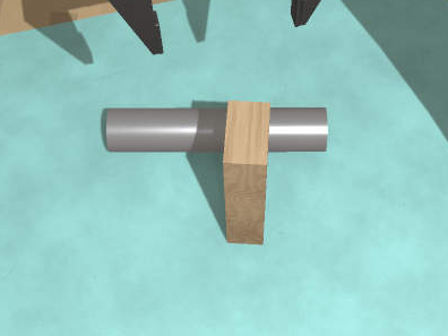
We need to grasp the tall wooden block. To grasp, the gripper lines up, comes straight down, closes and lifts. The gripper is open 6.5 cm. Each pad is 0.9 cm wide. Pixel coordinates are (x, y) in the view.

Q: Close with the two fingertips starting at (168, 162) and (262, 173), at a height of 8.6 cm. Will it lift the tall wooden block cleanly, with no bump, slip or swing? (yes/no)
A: no
